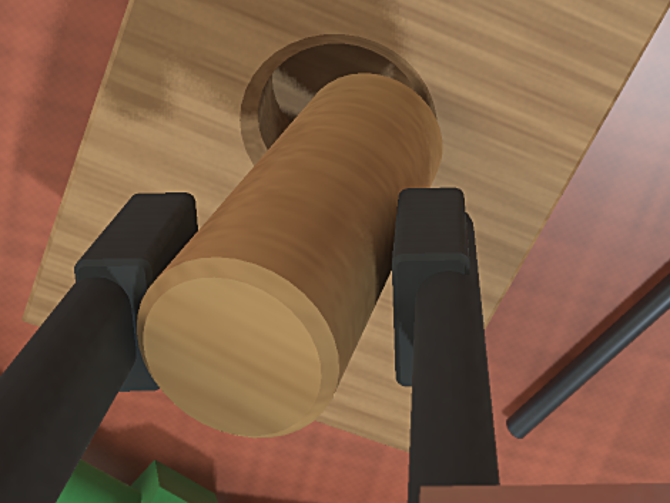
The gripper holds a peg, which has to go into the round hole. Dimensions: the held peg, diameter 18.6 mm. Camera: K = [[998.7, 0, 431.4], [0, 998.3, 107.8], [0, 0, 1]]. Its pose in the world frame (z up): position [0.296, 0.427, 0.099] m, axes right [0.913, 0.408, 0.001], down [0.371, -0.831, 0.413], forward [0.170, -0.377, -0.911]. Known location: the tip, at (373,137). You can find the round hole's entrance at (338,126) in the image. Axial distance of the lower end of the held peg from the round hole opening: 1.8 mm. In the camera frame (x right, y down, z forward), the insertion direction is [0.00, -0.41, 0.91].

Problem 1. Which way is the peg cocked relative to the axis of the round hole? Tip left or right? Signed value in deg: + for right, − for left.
12
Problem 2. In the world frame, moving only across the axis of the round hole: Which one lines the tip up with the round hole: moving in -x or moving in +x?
-x
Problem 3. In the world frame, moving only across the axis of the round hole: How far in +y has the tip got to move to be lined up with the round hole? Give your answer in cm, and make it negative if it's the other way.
-0.12
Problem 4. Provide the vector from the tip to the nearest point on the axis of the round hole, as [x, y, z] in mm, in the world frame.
[-4.6, -1.2, 0.0]
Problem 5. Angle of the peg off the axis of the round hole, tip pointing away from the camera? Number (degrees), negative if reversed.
0
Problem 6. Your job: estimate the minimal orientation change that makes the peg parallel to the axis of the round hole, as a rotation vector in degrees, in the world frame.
[-3, 12, 0]
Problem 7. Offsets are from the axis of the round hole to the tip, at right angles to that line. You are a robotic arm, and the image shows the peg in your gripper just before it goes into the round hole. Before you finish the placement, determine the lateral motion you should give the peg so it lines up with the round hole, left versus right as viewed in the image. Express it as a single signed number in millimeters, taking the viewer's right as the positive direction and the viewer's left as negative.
-4.7 mm
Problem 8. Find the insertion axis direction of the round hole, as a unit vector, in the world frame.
[0.00, 0.00, -1.00]
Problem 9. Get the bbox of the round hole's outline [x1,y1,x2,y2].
[255, 49, 421, 199]
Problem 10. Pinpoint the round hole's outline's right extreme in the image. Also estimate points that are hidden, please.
(420,139)
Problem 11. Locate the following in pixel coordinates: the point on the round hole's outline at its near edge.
(349,50)
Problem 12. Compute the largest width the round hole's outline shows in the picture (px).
166
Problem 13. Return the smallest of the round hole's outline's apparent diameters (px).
148
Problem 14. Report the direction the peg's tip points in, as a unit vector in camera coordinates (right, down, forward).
[0.20, -0.37, 0.91]
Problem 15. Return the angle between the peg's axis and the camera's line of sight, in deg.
28
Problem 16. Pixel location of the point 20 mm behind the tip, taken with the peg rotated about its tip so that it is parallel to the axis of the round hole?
(364,217)
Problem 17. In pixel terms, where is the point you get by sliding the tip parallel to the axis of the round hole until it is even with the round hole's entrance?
(374,131)
